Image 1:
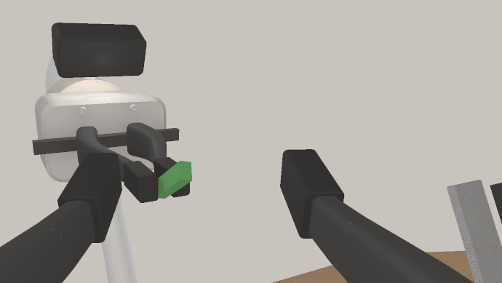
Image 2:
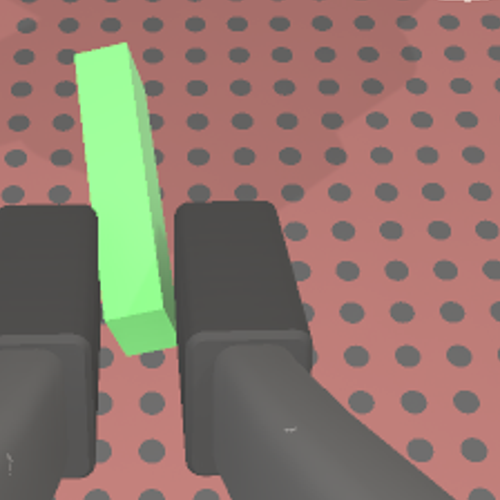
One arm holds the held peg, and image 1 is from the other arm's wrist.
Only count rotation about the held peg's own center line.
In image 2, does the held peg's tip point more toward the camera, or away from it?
Away
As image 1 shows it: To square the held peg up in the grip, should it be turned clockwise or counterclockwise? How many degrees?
12.6 degrees counterclockwise
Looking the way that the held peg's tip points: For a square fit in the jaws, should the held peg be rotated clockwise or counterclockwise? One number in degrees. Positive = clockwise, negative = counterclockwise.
12.6
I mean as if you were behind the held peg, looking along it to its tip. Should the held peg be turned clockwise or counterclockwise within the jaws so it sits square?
Clockwise
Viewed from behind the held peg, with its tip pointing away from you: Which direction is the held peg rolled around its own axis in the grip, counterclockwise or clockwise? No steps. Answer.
Counterclockwise
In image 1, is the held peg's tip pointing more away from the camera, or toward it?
Toward
